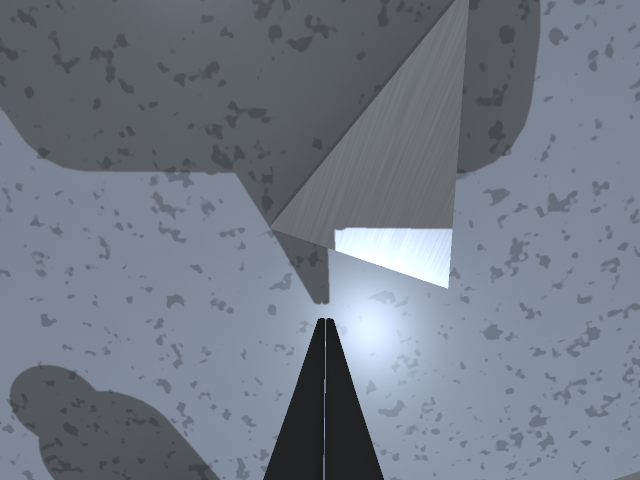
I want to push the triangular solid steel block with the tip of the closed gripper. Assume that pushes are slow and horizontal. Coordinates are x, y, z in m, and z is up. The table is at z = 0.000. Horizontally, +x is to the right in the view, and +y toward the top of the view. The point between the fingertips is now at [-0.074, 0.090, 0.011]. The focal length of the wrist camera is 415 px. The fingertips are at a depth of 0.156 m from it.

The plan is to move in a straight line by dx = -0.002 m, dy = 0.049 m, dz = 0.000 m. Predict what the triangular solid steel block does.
It slides, and turns clockwise by about 20° (seen from above).

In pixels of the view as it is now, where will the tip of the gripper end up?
[319, 195]

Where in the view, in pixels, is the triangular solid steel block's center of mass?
[387, 172]
